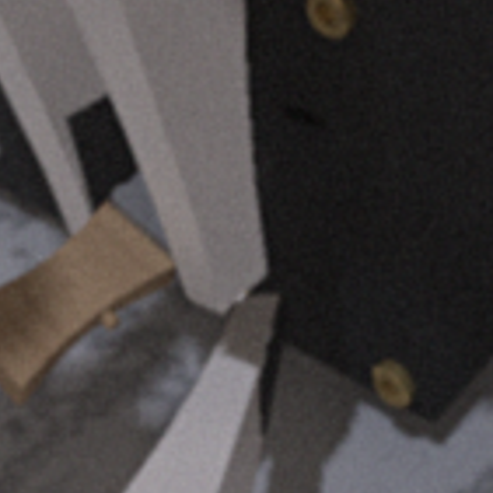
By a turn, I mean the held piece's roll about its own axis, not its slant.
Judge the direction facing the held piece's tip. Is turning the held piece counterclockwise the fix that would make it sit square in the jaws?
No

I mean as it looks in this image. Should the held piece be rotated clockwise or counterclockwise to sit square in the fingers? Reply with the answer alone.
Counterclockwise

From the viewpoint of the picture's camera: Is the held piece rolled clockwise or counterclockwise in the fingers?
Clockwise
